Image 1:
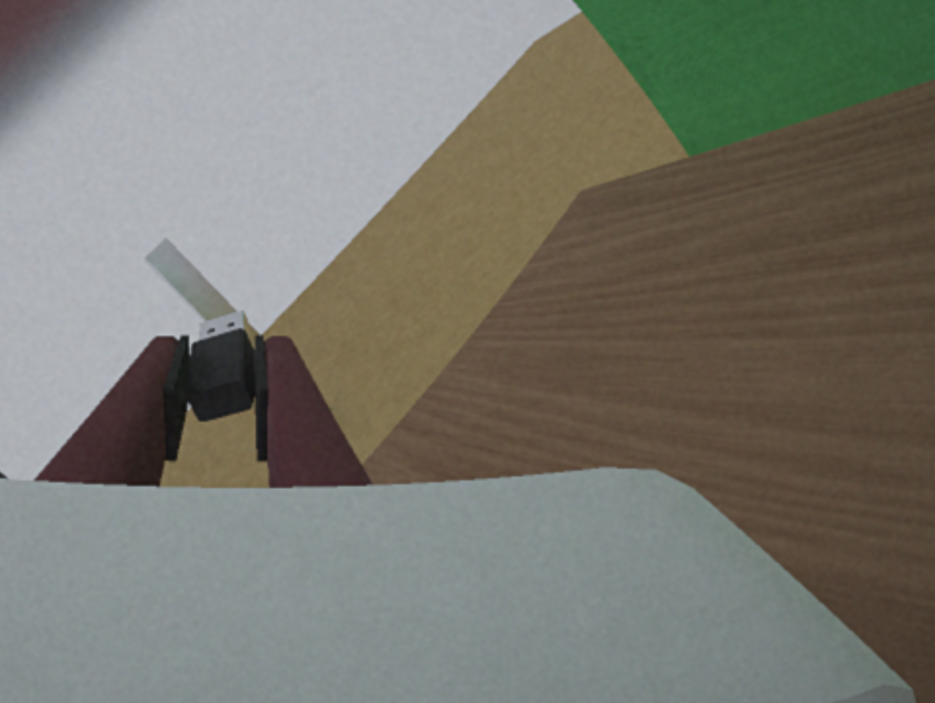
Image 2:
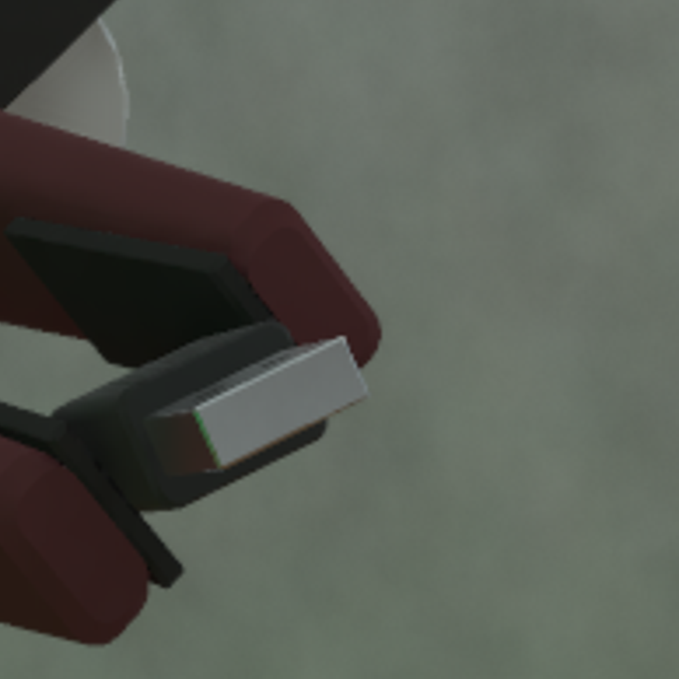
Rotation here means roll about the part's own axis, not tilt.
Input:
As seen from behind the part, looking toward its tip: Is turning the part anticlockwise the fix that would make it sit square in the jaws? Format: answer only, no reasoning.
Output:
no
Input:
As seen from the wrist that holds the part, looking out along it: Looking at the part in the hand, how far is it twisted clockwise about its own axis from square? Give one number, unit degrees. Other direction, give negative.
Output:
-20
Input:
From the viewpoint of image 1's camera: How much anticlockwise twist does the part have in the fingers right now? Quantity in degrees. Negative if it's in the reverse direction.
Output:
+20
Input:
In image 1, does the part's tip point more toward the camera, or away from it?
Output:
away
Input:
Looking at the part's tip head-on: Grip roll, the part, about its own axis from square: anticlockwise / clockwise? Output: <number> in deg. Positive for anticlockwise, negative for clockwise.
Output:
-20
